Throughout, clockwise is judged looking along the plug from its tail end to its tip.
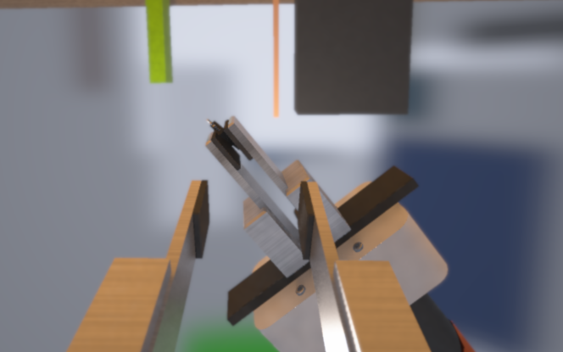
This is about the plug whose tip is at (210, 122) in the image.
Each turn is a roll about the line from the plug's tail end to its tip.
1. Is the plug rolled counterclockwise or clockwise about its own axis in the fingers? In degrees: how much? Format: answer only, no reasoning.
12 degrees clockwise
